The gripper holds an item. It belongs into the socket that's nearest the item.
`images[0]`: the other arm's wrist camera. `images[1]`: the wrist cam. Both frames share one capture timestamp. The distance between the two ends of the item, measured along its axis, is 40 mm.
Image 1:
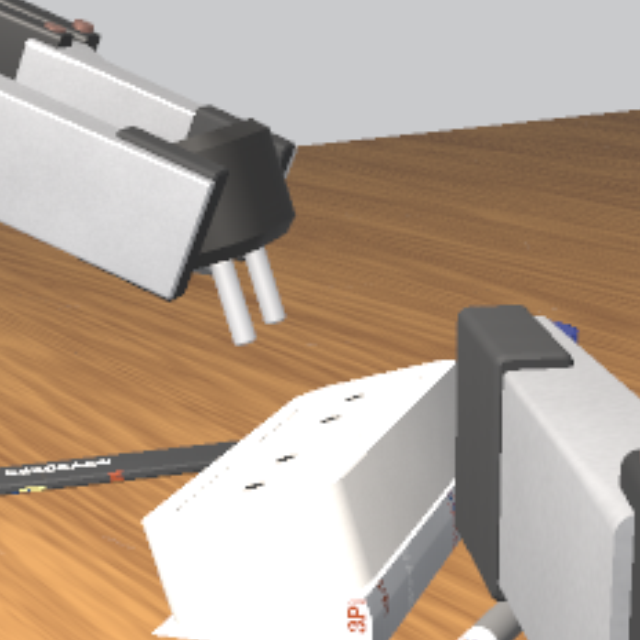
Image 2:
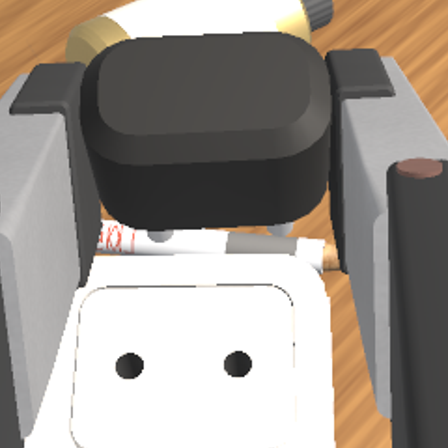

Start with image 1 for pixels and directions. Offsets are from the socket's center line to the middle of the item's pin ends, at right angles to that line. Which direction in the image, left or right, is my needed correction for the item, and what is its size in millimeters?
Left, 6.6 mm
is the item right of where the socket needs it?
yes
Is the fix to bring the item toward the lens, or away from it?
Away from the lens, 11.5 mm.
